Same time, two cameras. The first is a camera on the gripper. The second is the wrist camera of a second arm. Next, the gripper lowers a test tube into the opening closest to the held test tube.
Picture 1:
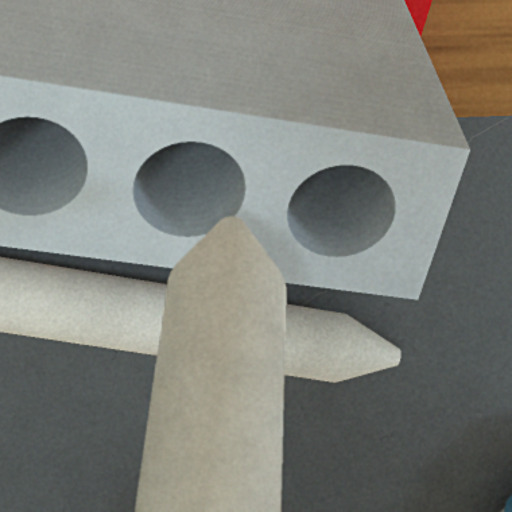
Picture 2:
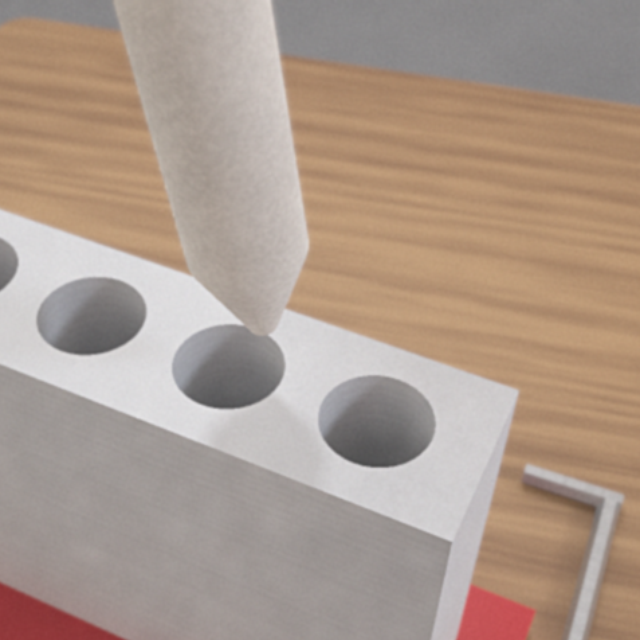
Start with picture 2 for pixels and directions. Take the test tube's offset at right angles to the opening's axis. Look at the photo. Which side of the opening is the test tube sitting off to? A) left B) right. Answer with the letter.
B
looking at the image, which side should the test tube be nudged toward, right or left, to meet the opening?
left
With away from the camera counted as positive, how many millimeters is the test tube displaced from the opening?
-2 mm
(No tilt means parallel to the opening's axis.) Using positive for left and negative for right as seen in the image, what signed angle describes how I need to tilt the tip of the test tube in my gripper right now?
8°
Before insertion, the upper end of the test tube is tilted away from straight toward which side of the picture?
Left
